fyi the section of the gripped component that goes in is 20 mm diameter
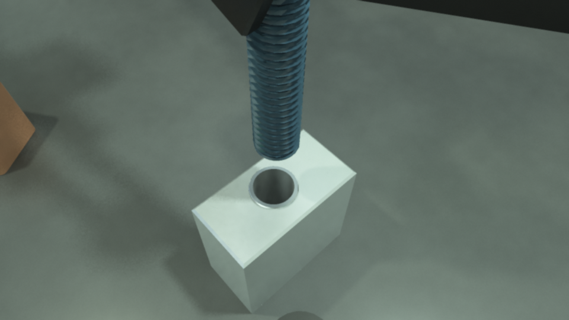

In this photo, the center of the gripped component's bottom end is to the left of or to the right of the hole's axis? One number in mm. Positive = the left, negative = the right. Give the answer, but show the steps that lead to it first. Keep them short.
Tip at (276,143), hole at (273,186)
Gap along the axis ≈ 32.8 mm
Pushed straight in, it lands at (276,183)
Its miss has a component of 3.0 px to the right
Scale that way ≈ 2.05 px/mm
Offset = 3.0 / 2.05 = 1.5 mm
Answer: -1.5

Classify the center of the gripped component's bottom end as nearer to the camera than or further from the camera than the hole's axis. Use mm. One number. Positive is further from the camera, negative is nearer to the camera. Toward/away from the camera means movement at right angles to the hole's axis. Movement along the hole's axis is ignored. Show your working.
Tip at (276,143), hole at (273,186)
Gap along the axis ≈ 32.8 mm
Pushed straight in, it lands at (276,183)
Its miss has a component of 2.5 px further from the camera
Scale that way ≈ 1.75 px/mm
Offset = 2.5 / 1.75 = 1.4 mm
Answer: 1.4

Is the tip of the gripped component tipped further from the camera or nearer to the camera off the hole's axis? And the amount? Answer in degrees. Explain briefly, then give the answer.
If it were straight, the gripped component would be seen about 37° from end-on
It's seen about 37° from end-on
Its upper end leans 37 - 37 = 0°
Answer: 0°
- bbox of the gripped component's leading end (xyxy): [255, 126, 297, 160]
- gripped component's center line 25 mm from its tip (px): (276,103)
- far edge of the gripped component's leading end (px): (276,126)
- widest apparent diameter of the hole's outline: 42 px
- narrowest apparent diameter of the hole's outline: 36 px
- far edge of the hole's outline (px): (273,168)
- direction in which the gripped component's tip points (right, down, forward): [-0.02, 0.57, 0.82]
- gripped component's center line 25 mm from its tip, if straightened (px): (276,103)
